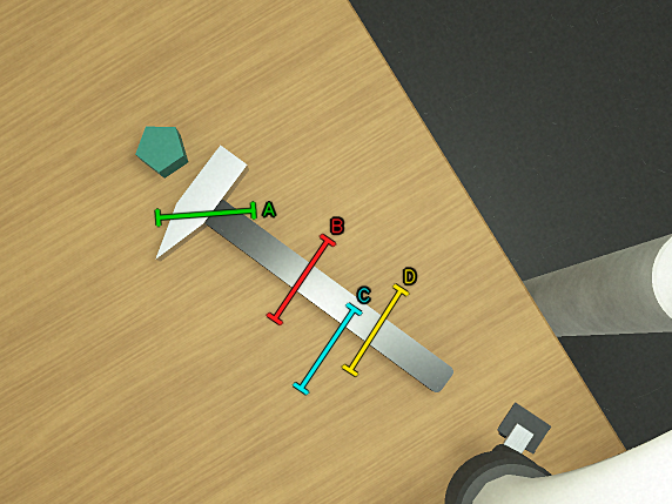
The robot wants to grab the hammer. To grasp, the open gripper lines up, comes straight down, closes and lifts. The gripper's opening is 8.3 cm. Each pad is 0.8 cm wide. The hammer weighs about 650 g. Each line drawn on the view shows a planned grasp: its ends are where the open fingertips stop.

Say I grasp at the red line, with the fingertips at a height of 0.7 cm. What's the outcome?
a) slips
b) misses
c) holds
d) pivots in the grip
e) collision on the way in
d
